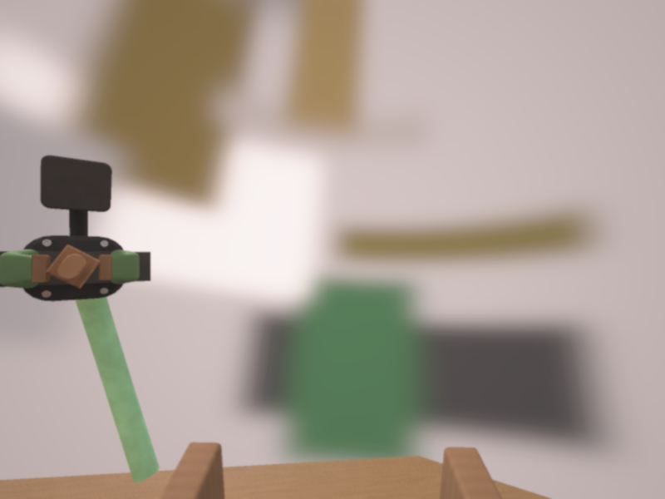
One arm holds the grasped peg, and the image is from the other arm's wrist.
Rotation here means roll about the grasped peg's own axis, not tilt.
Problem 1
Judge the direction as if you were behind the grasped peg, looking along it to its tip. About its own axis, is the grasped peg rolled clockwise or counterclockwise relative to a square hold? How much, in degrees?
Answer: 32 degrees counterclockwise
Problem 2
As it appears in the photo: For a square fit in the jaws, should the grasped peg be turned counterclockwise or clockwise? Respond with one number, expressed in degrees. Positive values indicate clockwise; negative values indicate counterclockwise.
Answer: -32
